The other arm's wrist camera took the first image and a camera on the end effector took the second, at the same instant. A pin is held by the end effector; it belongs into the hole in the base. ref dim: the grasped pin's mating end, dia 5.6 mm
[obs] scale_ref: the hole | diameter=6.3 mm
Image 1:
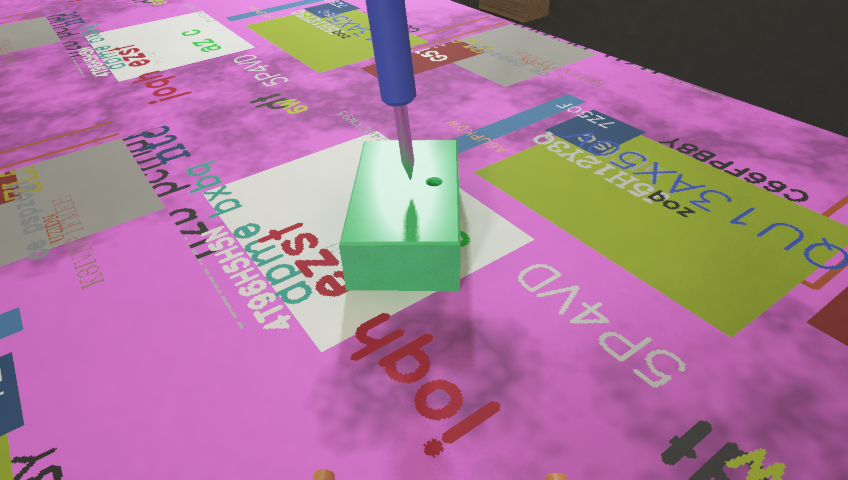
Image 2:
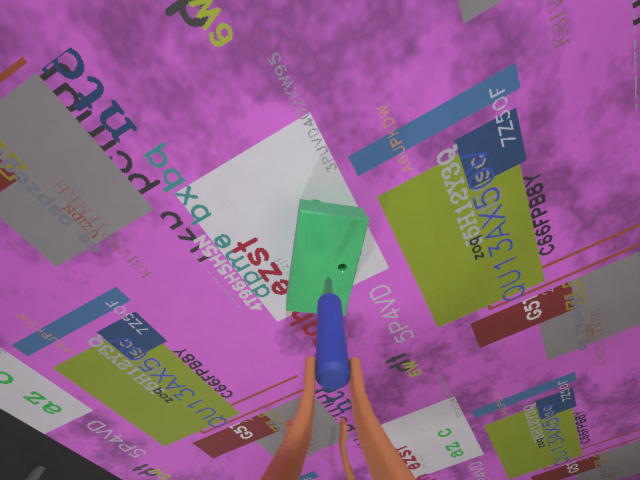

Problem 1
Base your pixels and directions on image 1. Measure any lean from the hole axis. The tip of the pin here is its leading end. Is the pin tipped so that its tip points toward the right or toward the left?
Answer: Its tip points toward the right.

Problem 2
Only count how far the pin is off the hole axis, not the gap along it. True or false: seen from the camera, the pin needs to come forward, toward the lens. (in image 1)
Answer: False

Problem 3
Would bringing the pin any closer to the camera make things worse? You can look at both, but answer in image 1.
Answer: Yes

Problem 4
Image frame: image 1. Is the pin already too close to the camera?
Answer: Yes

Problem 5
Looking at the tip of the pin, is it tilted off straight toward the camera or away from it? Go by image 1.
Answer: Toward

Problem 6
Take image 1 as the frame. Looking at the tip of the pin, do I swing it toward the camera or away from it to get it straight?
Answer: Away

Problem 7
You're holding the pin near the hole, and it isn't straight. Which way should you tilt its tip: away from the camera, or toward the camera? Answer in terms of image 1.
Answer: away

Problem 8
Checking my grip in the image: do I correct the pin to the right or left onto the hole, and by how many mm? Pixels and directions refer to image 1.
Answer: Right, 10.3 mm

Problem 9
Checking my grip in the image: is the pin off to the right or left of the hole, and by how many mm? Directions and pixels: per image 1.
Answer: Left, 10.3 mm
